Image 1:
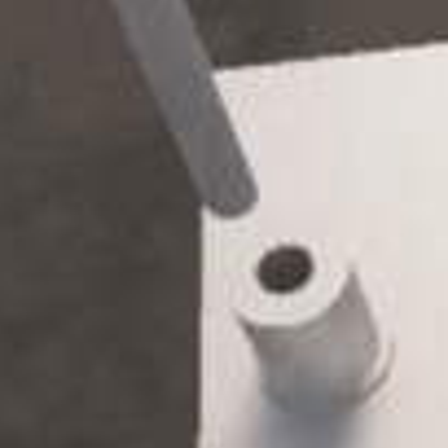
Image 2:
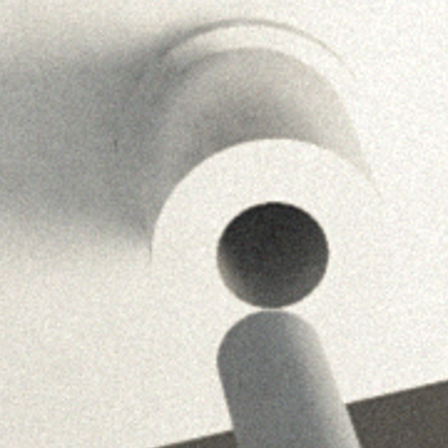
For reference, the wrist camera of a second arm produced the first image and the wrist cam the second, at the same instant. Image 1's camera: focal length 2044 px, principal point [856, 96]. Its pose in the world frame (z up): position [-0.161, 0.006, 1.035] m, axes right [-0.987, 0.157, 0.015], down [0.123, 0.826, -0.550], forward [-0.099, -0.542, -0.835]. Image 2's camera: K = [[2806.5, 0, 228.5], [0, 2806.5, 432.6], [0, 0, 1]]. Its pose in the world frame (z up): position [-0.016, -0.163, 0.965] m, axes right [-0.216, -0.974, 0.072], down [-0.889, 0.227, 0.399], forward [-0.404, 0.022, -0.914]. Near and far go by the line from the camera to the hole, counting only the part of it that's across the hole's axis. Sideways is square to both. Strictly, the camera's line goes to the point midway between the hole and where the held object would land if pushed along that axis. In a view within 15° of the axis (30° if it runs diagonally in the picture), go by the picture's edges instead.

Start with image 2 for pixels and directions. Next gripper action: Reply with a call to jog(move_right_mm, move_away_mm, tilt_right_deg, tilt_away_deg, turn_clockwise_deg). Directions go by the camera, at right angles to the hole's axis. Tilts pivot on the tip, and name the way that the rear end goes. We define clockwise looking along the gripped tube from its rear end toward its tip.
jog(2.1, 2.0, -2, -1, 0)
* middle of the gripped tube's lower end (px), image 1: [232, 197]
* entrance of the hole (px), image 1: [285, 269]
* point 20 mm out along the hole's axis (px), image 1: [256, 206]
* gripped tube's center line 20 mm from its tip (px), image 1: [199, 121]
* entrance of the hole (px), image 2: [272, 255]
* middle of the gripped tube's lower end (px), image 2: [270, 359]
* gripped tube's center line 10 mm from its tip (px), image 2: [286, 411]
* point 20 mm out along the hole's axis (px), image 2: [294, 343]
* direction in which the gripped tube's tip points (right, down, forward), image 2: [-0.11, -0.40, 0.91]
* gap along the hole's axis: 27 mm
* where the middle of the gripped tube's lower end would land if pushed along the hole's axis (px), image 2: [242, 239]
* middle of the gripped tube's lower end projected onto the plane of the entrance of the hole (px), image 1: [272, 282]
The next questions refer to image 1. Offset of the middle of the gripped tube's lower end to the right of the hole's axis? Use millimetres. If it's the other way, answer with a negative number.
-3
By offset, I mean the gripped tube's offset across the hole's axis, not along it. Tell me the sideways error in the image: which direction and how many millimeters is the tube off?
Left, 3 mm
